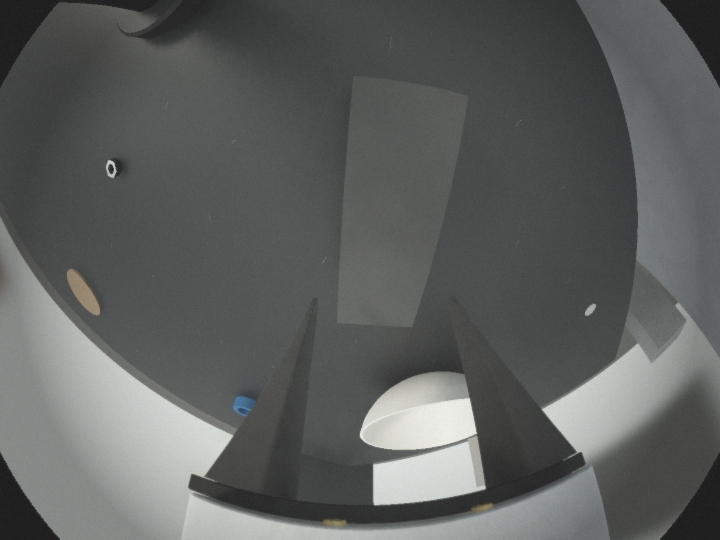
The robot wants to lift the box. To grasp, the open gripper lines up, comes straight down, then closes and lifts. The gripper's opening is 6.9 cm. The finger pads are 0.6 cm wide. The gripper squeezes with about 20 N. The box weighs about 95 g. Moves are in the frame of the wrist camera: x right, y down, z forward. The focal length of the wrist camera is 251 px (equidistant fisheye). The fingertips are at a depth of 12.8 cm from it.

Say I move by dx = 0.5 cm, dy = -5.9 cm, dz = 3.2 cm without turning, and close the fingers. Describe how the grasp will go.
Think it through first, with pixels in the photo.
Open fingertips: [334, 204] and [437, 204]
Their height above the table: 1.0 cm
Way in: clear.
The fingers overlap it by 4.0 cm from their tips.
Width at the pads: 5.3 cm
Once gripped, the pads press on it about 5° from head-on.
Weight: about 95 g
Center of mass: [388, 210], 0.1 cm horizontally from the middle of where it's gripped
The pads can hold that.
Answer: It's held firmly, and lifts cleanly.

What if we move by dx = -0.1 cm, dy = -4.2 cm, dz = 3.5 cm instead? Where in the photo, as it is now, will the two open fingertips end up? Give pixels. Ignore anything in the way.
[326, 231] and [429, 230]

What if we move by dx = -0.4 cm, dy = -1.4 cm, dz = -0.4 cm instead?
[307, 275] and [443, 273]
